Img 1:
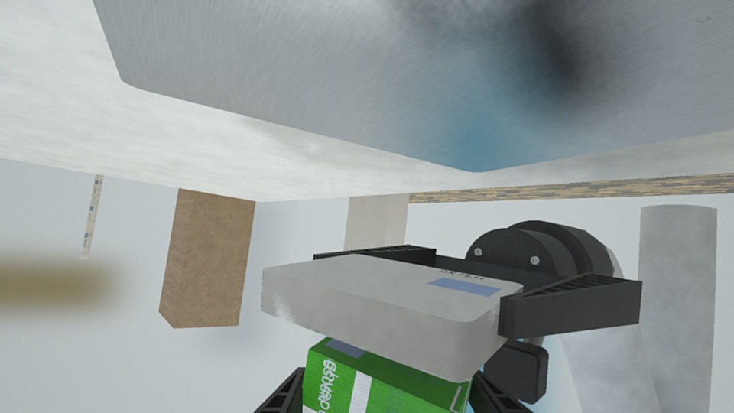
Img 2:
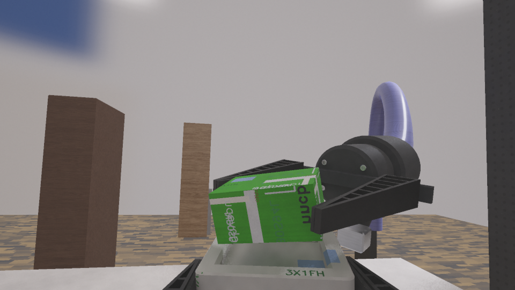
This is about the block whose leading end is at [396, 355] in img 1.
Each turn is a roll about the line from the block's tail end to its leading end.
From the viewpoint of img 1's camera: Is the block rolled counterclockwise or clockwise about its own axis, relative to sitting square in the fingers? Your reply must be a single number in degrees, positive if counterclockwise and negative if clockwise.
-25
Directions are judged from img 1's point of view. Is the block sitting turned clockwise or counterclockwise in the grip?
clockwise
